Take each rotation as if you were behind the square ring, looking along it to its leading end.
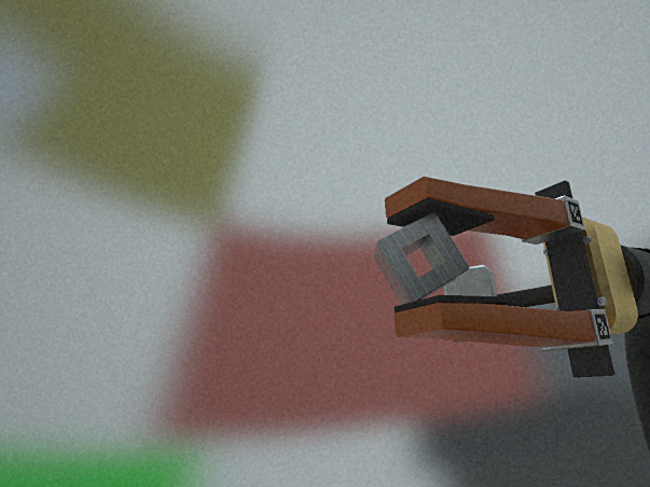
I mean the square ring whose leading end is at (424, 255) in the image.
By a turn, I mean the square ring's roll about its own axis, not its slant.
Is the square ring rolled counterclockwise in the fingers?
no
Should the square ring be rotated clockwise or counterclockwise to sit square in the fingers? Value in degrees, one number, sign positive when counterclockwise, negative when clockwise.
26
